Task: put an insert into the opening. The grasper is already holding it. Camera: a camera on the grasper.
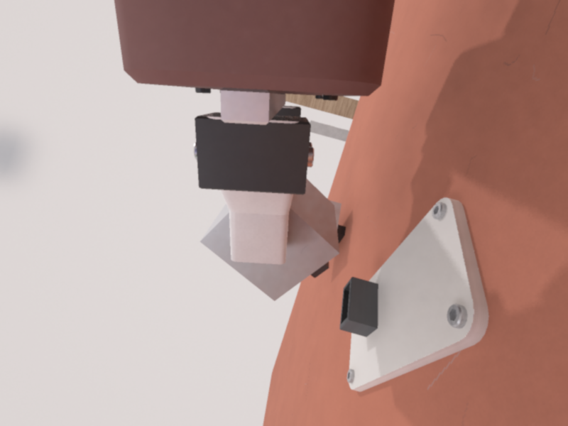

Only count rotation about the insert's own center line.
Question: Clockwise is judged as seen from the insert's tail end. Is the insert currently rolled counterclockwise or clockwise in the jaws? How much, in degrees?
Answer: clockwise, 7°
